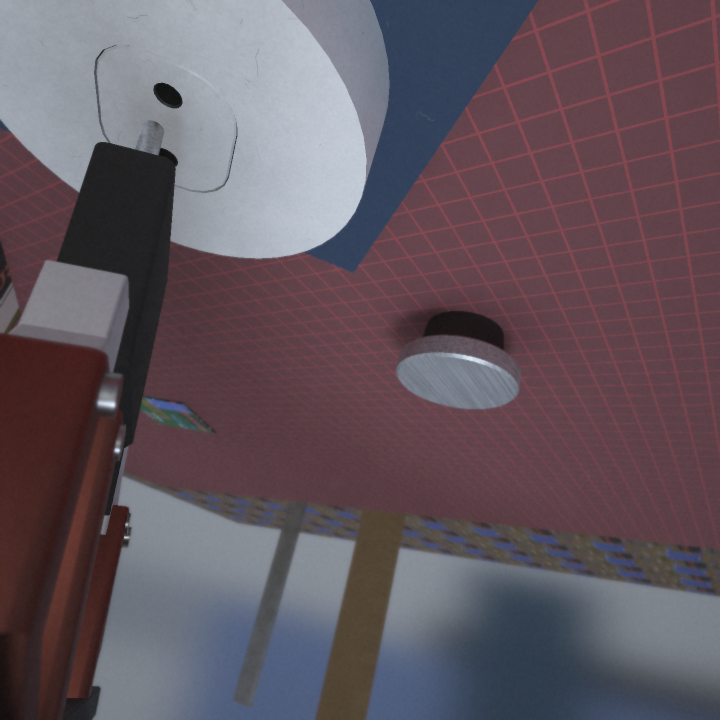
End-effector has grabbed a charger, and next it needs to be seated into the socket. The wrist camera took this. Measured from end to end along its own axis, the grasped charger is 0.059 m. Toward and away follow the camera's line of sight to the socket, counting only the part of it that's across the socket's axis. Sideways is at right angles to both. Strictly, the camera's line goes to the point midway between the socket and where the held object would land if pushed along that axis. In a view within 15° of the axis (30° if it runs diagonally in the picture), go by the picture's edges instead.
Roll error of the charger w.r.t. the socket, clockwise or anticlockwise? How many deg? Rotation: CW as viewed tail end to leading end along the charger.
Anticlockwise, 1°
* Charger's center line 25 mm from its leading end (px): [128, 253]
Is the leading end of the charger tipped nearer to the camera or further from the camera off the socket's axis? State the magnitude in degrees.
Further, 9°
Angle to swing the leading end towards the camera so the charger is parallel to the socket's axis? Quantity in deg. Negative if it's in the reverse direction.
9
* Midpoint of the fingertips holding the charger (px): [100, 365]
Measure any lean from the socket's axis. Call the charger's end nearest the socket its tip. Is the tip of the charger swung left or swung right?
It's swung left.
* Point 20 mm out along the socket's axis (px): [129, 199]
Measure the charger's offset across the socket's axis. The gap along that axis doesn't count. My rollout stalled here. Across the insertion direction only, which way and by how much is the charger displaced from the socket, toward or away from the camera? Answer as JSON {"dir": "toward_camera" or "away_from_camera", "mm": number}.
{"dir": "away_from_camera", "mm": 4.1}
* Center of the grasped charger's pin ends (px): [152, 161]
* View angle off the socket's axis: 52°
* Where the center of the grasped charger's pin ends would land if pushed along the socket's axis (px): [163, 140]
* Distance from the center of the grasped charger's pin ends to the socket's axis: 4.1 mm
